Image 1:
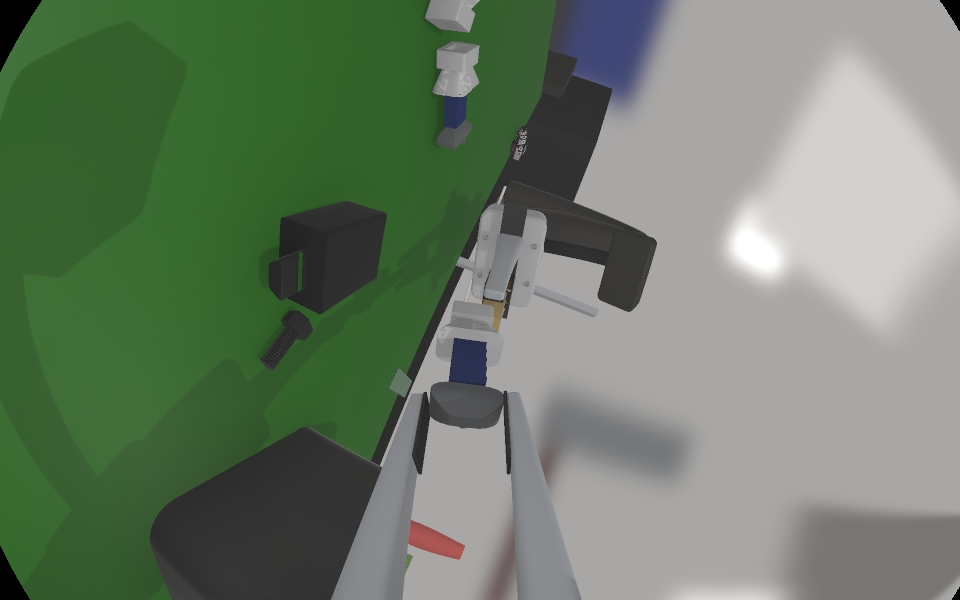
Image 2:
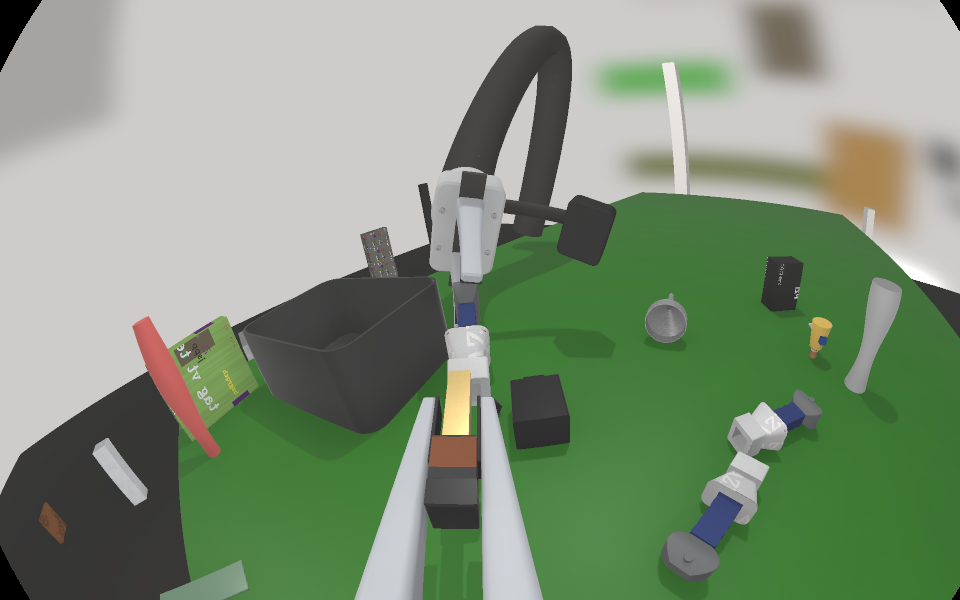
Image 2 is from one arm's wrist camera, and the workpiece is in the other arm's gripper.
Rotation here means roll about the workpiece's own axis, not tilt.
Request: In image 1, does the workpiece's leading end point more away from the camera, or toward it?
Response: Away
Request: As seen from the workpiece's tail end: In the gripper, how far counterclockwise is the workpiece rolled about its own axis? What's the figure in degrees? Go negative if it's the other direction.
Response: -11.5
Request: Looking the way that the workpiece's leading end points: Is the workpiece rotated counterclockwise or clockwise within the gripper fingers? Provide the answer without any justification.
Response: Clockwise
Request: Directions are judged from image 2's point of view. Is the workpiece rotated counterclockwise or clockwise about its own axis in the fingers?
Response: Counterclockwise
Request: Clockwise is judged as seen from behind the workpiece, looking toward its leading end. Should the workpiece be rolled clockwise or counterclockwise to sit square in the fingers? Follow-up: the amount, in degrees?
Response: 11.5° counterclockwise
